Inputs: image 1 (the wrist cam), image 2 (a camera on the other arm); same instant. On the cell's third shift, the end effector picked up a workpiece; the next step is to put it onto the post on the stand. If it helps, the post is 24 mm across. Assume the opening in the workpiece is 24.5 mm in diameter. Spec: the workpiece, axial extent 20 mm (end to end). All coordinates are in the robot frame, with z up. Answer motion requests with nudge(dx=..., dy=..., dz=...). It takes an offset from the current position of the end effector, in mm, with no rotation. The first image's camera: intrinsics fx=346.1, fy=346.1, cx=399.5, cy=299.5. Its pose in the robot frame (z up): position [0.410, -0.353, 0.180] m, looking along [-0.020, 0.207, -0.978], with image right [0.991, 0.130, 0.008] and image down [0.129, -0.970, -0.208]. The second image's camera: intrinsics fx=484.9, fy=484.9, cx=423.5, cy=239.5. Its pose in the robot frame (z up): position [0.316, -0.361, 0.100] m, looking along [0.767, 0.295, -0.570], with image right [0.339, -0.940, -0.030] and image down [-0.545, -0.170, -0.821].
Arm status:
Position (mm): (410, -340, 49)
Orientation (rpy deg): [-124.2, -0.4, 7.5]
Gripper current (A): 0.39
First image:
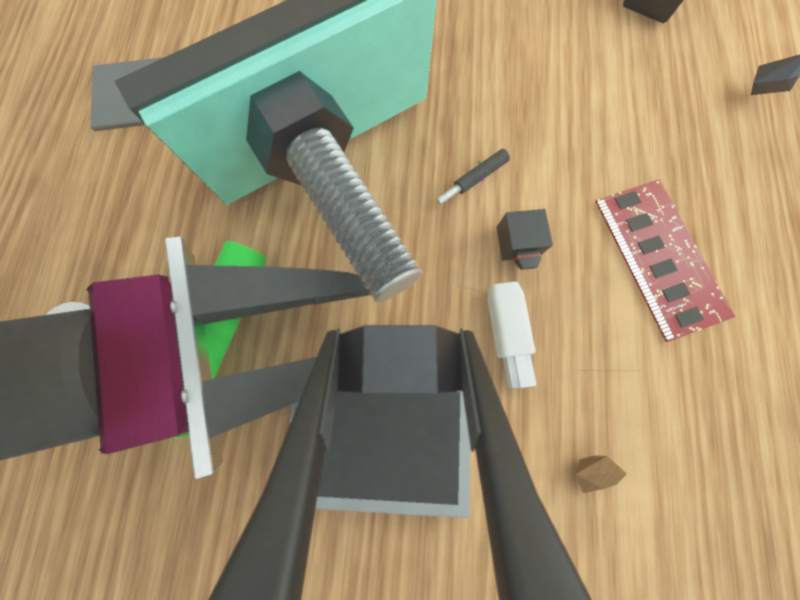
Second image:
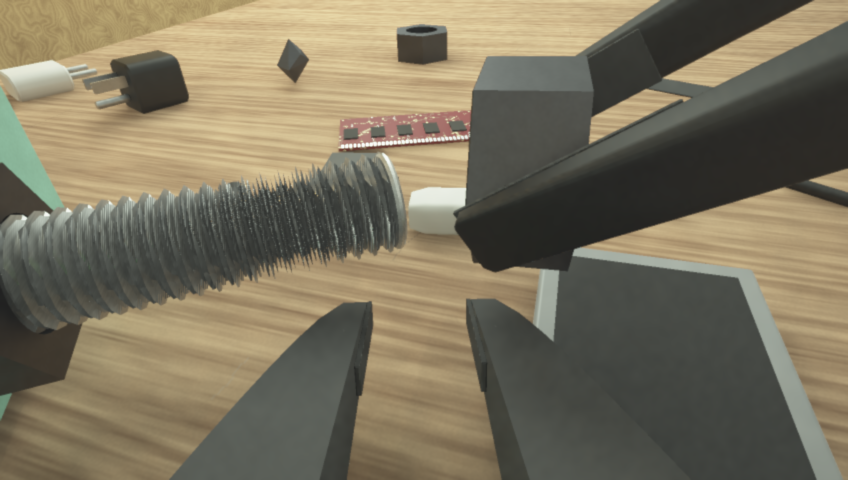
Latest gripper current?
0.39 A
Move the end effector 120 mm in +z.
nudge(dx=0, dy=0, dz=120)
